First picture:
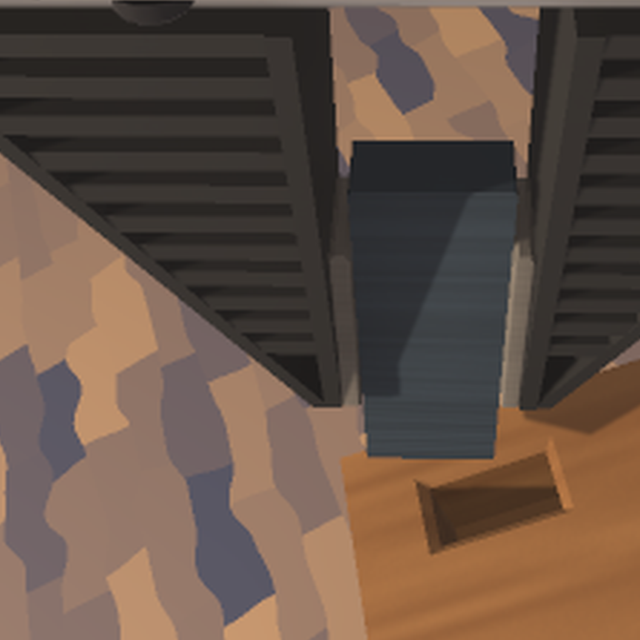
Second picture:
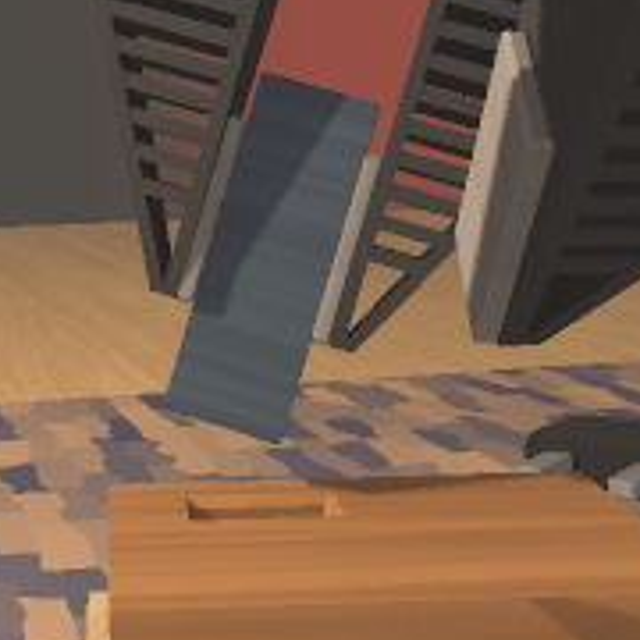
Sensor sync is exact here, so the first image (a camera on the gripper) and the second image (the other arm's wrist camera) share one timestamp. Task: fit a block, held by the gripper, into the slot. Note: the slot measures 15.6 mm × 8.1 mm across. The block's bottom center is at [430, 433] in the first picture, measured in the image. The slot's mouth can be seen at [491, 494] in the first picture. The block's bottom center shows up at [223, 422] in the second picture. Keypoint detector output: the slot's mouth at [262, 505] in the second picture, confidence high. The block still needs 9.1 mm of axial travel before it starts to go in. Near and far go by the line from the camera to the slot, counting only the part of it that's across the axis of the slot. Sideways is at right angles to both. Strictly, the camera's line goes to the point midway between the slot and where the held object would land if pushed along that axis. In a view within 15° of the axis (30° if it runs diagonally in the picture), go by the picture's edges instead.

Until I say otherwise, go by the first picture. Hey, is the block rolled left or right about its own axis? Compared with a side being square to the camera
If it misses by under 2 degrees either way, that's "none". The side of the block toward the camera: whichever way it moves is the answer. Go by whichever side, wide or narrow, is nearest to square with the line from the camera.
none
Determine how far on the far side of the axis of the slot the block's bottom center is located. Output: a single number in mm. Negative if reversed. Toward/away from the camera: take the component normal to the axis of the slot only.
+6
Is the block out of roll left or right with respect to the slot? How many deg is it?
left, 11 degrees
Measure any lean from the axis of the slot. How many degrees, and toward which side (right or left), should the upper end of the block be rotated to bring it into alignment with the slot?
17° to the left
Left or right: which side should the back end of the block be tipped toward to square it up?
Left
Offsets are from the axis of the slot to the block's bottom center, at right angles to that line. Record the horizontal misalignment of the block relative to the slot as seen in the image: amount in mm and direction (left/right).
3 mm left
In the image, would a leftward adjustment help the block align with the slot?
No
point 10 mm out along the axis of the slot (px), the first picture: [469, 456]
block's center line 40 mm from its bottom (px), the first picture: [432, 187]
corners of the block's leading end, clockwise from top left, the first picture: [369, 407], [491, 408], [493, 460], [367, 459]
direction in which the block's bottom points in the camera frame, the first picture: [0.01, 0.66, 0.75]
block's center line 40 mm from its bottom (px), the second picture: [316, 110]
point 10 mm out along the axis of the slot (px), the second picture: [260, 423]
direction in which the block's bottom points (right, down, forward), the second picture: [-0.28, 0.96, 0.02]
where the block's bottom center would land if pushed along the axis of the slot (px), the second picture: [225, 495]
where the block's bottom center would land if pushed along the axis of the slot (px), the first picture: [451, 467]
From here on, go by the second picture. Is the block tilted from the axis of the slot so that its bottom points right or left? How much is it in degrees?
left, 18 degrees
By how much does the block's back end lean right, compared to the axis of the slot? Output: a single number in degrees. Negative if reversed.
+18
